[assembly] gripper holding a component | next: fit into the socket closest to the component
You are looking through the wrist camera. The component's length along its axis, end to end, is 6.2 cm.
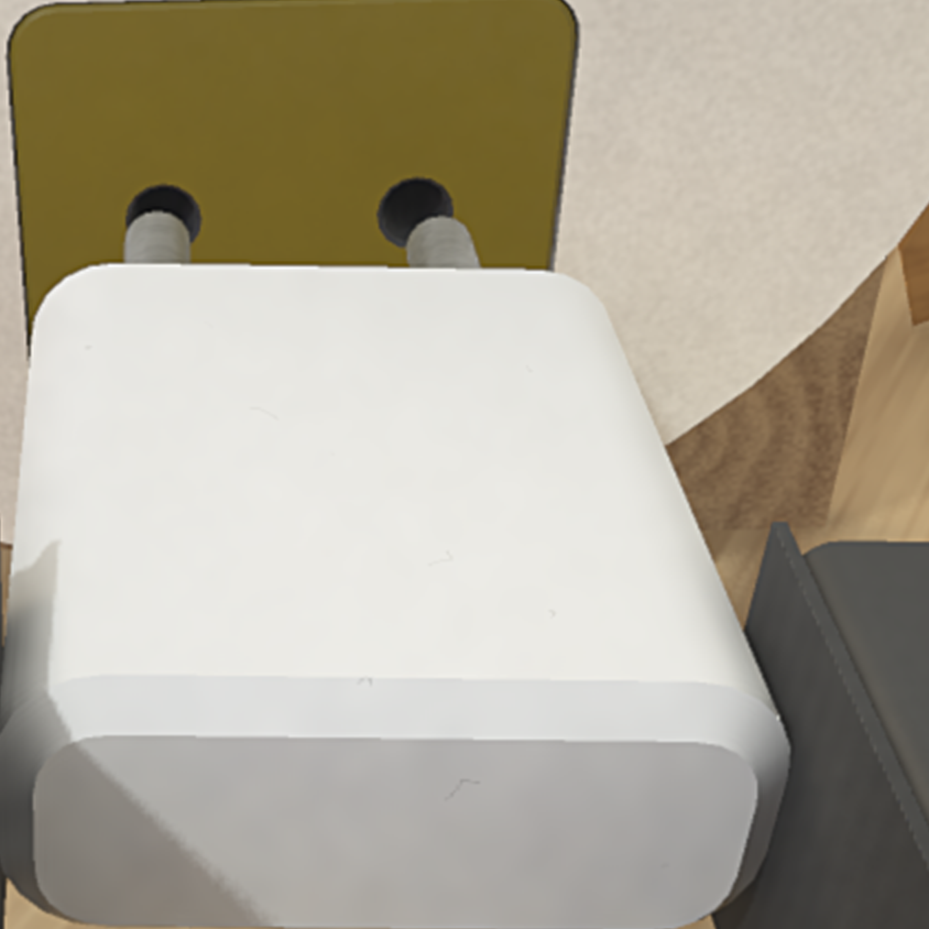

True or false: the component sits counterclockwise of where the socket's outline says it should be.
False.
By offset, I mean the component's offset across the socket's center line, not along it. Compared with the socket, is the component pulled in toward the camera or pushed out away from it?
Pulled in
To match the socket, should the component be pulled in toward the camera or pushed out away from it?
Pushed out
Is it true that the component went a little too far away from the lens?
No
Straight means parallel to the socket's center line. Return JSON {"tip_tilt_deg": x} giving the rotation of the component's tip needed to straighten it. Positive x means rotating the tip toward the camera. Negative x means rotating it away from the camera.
{"tip_tilt_deg": 2}
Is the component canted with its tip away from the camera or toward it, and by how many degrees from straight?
Tip away from the camera, 2°
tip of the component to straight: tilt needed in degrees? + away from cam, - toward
-2°
